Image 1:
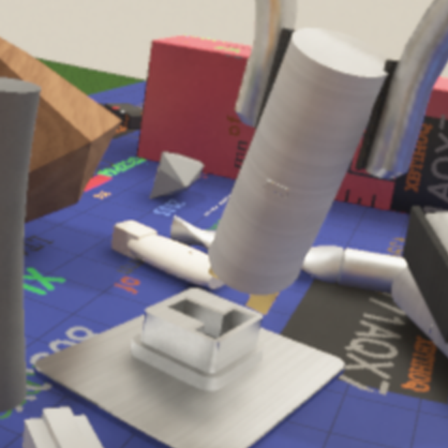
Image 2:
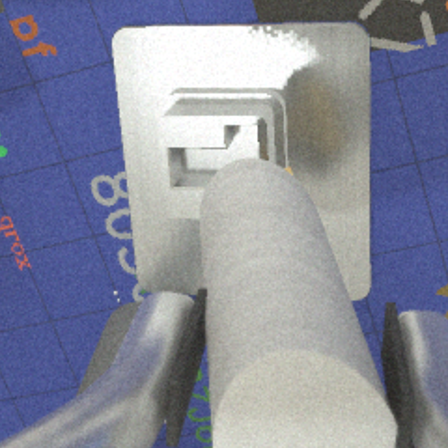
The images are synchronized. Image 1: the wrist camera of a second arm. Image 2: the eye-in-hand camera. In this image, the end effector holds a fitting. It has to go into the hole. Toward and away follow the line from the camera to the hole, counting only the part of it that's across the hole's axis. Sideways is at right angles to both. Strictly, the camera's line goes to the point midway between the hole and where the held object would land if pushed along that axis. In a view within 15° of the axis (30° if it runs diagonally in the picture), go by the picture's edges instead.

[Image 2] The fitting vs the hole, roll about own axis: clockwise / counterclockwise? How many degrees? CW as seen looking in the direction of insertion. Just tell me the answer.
Counterclockwise, 15 degrees
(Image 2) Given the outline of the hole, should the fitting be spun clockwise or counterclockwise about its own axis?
Clockwise
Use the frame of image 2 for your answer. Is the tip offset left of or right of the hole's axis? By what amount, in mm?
Right, 11 mm
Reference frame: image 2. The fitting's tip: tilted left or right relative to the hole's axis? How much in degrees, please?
Left, 15 degrees
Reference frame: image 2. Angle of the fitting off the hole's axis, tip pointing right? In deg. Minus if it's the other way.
-15
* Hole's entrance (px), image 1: (205, 313)
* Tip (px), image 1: (243, 283)
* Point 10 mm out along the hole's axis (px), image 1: (211, 275)
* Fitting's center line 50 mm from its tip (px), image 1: (330, 81)
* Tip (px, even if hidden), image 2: (259, 218)
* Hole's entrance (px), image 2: (214, 169)
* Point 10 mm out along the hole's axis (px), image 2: (202, 189)
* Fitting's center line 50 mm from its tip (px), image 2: (302, 419)
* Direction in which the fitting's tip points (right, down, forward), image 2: [-0.12, -0.34, 0.93]
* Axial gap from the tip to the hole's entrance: 13 mm
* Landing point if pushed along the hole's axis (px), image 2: (270, 189)
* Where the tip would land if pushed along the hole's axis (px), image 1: (233, 334)
